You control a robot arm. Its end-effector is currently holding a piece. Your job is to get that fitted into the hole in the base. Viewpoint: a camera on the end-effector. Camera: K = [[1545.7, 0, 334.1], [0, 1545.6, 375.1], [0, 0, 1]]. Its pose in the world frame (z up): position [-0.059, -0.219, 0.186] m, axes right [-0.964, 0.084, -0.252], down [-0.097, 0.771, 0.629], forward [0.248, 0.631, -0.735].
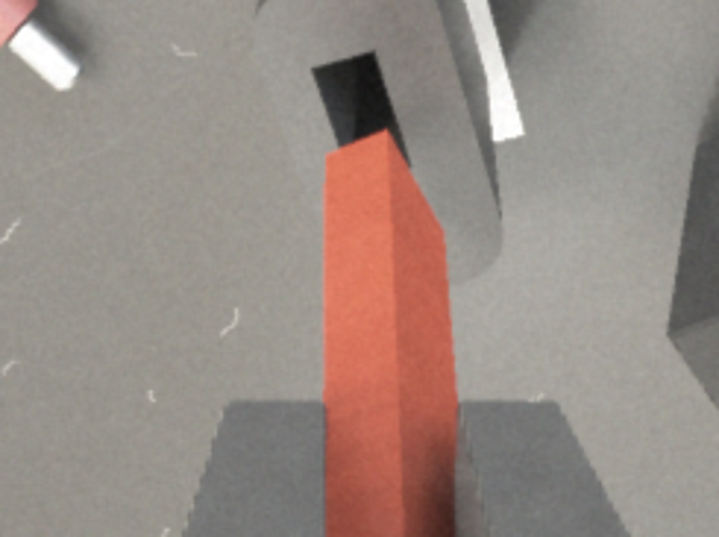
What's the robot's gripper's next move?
Tilt the piece's rear end 2 degrees to the left and 8 degrees nearer to the camera, pivoting on its tip. Roll it 8 degrees clockwise, as seen from its rear end. Move the piece 2.8 mm to the left and 2.0 mm nearer to the camera. Then push it straight in.
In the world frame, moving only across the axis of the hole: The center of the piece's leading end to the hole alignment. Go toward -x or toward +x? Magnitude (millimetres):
2.5 mm +x
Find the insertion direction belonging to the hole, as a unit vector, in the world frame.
[0.22, 0.05, -0.97]
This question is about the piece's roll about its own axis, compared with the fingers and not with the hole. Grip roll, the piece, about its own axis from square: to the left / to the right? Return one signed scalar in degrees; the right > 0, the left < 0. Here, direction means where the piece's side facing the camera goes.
-26
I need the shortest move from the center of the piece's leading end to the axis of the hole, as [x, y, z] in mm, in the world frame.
[2.5, -2.3, 0.5]
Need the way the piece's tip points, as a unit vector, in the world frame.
[0.24, -0.09, -0.97]
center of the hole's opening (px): (362, 119)
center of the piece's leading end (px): (386, 194)
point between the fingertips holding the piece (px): (390, 475)
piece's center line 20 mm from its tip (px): (391, 323)
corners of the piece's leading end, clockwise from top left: (325, 155), (387, 130), (444, 231), (385, 253)
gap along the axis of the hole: 13.1 mm
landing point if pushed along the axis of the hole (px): (387, 135)
